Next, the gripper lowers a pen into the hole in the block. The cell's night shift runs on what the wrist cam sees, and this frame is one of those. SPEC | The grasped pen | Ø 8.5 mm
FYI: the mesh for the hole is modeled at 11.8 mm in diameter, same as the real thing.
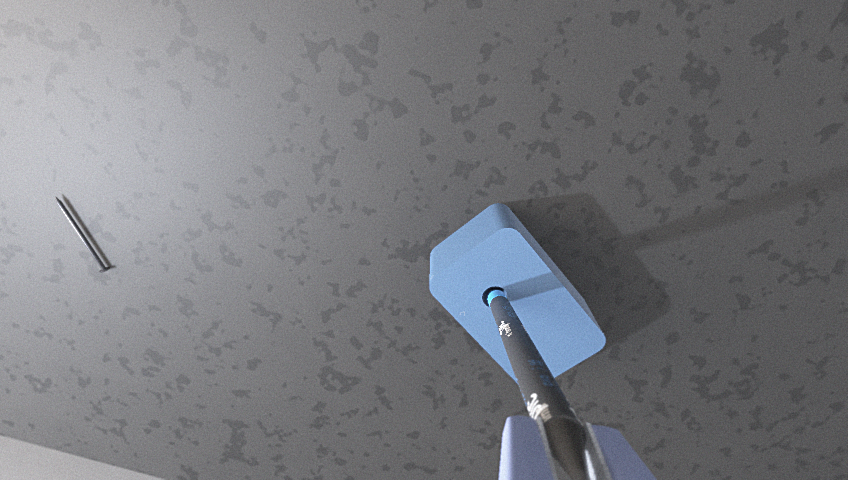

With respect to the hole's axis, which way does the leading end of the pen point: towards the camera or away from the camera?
Away

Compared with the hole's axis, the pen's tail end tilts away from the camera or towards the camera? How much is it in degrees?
20.1° towards

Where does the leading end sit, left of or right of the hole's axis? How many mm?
1 mm right

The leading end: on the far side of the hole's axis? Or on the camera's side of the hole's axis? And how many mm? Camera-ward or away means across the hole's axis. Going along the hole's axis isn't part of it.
1 mm to the camera's side

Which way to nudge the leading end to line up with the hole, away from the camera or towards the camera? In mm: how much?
1 mm away

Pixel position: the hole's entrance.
x=494, y=297

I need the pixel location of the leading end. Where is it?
x=496, y=298

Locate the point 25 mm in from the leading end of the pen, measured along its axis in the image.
x=502, y=310

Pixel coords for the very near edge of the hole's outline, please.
x=492, y=286

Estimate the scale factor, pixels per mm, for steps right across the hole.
2.2

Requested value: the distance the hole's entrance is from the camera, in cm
22.1 cm

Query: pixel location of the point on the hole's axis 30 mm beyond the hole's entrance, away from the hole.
x=503, y=335

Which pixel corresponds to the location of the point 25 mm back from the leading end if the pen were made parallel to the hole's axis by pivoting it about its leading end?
x=504, y=330

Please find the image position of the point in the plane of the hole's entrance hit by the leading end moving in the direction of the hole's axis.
x=496, y=295
